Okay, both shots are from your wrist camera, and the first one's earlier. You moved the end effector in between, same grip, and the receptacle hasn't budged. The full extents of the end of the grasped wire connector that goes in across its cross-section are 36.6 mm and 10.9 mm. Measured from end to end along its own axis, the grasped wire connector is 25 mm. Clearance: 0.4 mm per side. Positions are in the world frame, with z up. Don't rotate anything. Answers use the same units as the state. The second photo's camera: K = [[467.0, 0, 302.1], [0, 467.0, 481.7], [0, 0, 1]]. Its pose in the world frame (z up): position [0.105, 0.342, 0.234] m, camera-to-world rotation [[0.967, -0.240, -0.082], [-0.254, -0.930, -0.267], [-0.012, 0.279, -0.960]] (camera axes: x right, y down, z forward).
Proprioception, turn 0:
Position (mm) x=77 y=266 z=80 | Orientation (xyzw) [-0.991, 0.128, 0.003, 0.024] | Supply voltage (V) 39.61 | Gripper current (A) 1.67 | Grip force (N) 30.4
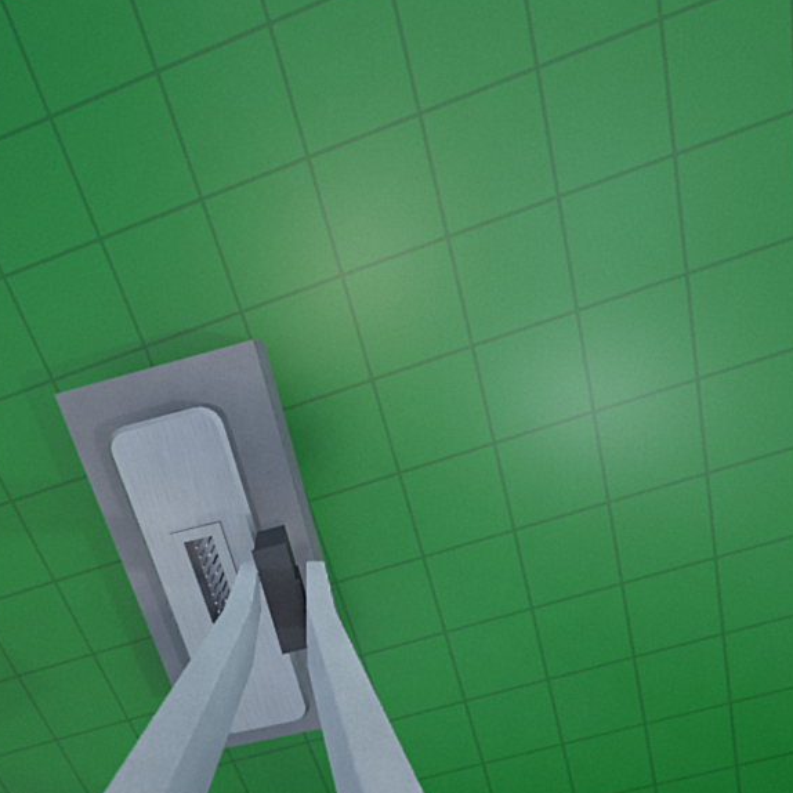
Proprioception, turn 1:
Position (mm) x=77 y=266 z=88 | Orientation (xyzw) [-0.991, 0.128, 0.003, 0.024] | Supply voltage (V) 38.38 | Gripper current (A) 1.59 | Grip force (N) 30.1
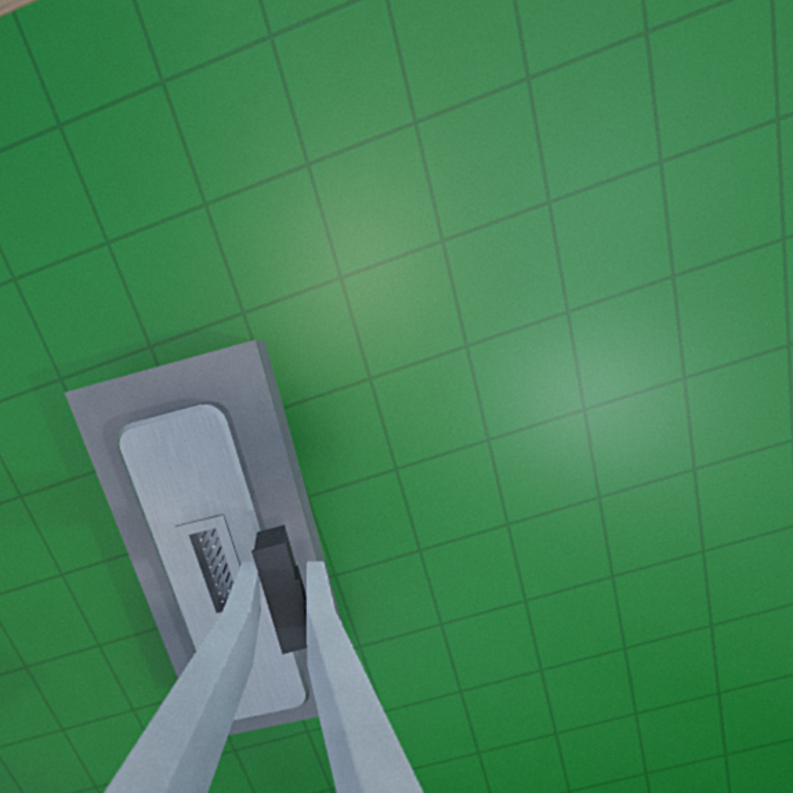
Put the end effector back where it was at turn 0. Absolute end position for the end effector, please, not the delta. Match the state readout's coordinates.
x=77 y=266 z=80
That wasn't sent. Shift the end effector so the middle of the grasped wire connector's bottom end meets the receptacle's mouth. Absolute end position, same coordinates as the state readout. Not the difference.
x=48 y=268 z=77
